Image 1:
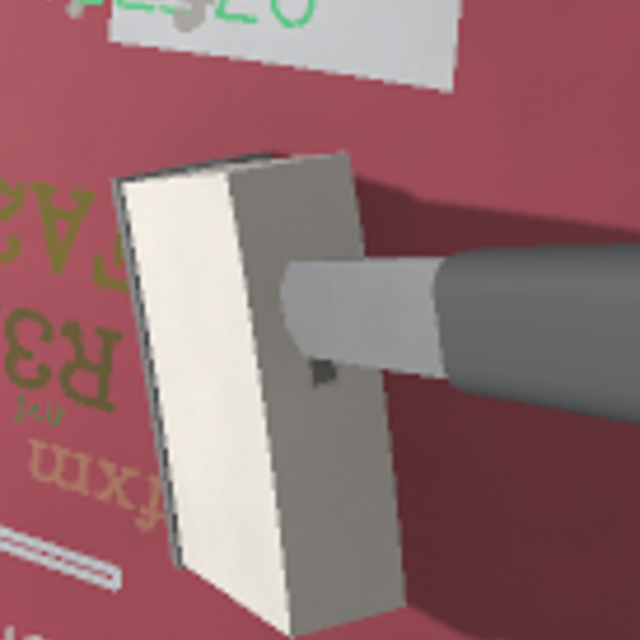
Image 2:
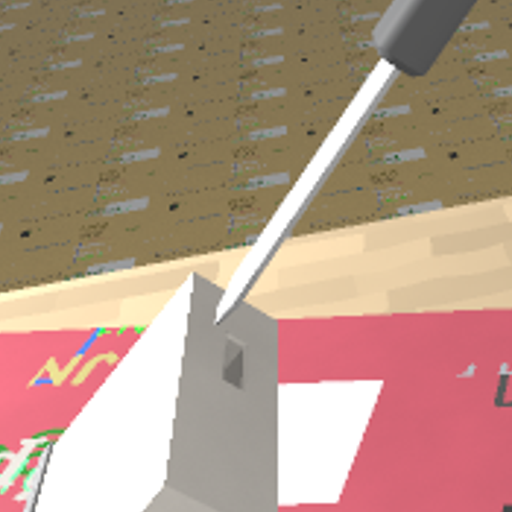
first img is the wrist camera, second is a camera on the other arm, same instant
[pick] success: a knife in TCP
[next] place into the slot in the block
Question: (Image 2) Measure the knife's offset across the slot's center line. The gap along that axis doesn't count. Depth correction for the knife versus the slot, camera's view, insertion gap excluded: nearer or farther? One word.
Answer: nearer
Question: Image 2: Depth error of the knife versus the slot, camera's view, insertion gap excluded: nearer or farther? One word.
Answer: farther
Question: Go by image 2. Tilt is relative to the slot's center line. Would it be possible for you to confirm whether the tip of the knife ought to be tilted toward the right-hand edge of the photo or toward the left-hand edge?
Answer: It ought to be tilted toward the left-hand edge.
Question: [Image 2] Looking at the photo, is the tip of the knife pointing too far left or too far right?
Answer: It's pointing too far right.
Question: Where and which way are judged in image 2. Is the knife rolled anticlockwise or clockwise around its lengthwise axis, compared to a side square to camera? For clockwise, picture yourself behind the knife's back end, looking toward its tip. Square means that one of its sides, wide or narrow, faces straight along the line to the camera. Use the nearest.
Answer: anticlockwise
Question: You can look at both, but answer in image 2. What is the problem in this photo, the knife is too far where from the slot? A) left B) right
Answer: A
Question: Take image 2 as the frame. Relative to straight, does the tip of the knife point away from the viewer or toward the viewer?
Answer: toward
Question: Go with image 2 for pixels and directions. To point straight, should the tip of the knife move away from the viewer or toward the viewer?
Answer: away
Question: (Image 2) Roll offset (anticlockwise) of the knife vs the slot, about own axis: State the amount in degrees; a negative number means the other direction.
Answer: -1
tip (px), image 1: (284, 308)
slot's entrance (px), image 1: (319, 330)
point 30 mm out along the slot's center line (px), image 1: (397, 344)
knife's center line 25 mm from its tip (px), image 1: (337, 311)
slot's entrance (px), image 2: (235, 361)
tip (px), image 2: (217, 317)
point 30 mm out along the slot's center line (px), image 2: (314, 265)
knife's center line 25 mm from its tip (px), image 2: (275, 232)
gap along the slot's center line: 4 mm
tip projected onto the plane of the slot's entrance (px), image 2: (206, 331)
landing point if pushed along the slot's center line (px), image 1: (275, 306)
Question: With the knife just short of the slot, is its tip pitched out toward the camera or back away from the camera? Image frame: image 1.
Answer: Back away from the camera
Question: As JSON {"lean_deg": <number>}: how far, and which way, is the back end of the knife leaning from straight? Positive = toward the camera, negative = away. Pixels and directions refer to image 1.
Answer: {"lean_deg": 4}
